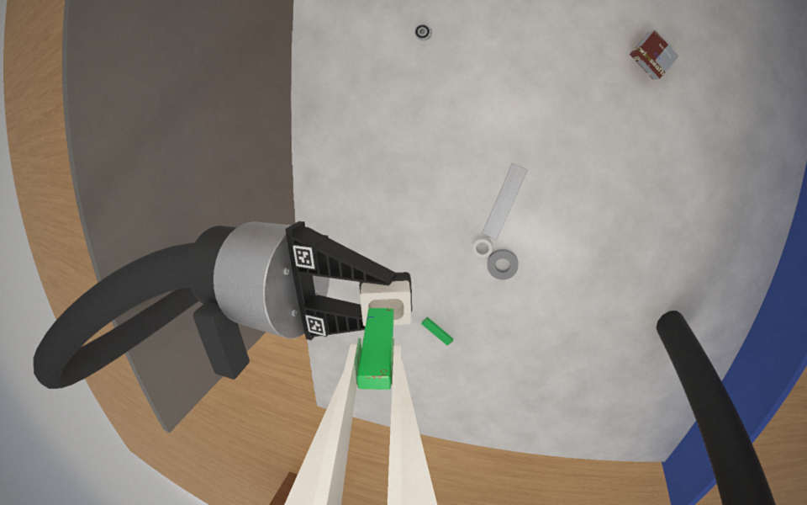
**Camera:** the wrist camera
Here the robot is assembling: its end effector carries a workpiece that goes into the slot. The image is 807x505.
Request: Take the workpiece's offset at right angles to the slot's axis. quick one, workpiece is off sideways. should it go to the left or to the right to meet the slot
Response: to the right

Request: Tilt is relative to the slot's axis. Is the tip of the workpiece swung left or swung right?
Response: It's swung right.

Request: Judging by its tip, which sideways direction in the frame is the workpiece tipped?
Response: Right

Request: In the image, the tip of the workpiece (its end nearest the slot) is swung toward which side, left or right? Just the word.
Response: right

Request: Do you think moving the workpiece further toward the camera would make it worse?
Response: Yes

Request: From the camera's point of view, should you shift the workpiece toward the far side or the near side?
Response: The far side
